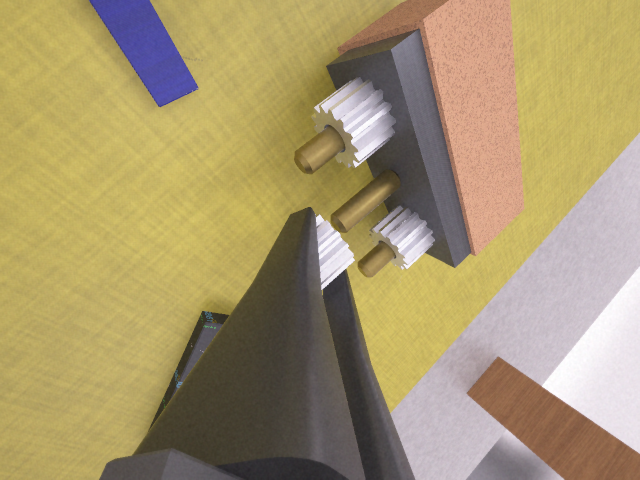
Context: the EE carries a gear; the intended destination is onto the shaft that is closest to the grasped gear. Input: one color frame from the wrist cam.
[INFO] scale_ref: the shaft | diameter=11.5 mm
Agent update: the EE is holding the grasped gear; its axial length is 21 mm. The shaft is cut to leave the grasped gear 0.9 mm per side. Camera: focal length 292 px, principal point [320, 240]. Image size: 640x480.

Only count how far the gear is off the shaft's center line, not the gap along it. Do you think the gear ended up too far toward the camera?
Yes
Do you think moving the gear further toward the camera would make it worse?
Yes
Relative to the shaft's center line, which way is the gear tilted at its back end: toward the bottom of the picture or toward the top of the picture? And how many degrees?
0°
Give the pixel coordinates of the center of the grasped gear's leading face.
[332, 237]
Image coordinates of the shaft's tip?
[335, 226]
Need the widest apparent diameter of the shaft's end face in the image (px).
16 px
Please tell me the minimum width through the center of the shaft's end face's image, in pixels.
4 px
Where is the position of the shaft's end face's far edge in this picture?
[334, 227]
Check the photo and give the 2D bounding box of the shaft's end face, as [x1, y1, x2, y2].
[330, 220, 340, 232]
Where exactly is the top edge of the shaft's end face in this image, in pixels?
[330, 220]
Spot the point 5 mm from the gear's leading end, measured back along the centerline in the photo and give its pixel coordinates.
[324, 244]
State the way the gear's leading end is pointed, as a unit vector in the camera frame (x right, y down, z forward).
[0.75, -0.64, 0.18]
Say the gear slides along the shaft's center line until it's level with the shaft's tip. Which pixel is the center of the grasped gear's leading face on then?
[340, 229]
